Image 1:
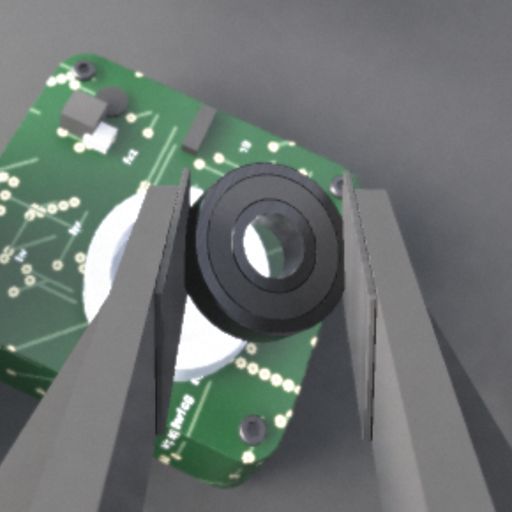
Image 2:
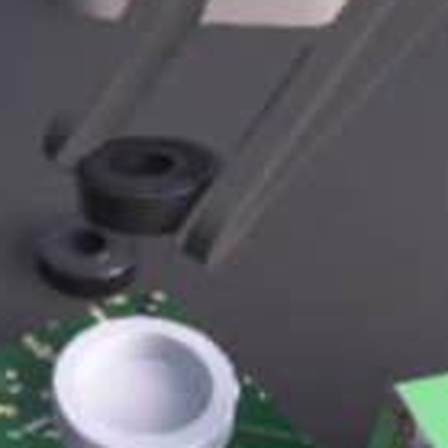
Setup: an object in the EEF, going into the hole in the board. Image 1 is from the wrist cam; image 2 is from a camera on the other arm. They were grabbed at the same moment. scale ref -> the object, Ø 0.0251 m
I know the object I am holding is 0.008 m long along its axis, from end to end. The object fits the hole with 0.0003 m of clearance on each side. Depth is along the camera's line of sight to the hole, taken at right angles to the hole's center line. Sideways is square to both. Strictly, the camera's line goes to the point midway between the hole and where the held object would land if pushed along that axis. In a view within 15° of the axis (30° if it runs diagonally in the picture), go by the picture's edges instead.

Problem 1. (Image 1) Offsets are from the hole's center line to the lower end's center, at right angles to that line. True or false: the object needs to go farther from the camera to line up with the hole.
True

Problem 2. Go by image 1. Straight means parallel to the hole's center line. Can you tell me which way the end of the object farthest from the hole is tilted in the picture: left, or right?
Right

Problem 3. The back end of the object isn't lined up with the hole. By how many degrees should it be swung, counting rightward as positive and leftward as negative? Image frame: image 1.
-13°

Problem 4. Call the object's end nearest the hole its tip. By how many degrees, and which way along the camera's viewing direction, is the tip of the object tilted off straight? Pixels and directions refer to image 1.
4° away from the camera

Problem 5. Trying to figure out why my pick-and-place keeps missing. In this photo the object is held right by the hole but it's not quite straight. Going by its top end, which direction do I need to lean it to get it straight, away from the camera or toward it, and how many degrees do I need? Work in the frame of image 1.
Away from the camera, 4°

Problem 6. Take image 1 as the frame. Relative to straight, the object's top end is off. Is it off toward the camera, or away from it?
toward

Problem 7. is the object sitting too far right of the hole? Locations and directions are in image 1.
yes

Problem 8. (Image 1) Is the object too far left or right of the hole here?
right

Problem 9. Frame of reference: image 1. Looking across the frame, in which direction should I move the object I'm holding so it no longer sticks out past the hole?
To the left.
